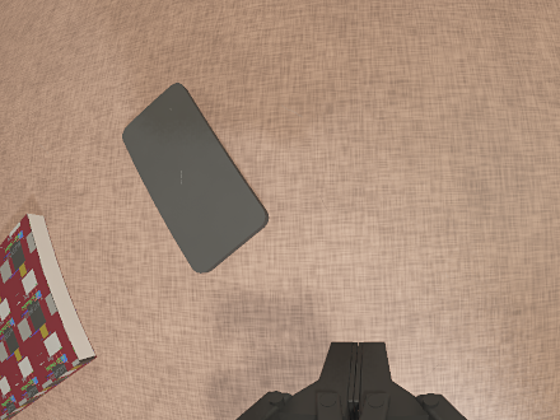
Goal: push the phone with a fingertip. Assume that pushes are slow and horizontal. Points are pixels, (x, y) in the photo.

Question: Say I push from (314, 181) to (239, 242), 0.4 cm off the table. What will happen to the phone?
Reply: It slides, and turns clockwise by about 20° (seen from above).
